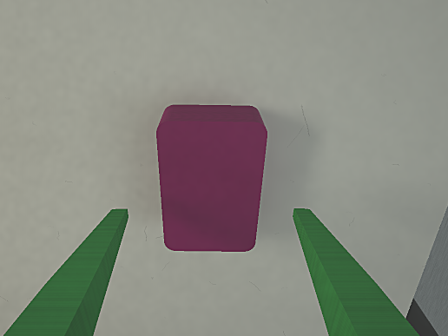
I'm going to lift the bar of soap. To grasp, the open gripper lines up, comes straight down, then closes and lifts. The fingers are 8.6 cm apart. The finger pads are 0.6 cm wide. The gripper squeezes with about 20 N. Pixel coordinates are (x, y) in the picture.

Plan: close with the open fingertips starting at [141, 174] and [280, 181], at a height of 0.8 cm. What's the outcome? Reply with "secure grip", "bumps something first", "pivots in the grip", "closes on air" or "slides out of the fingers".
secure grip
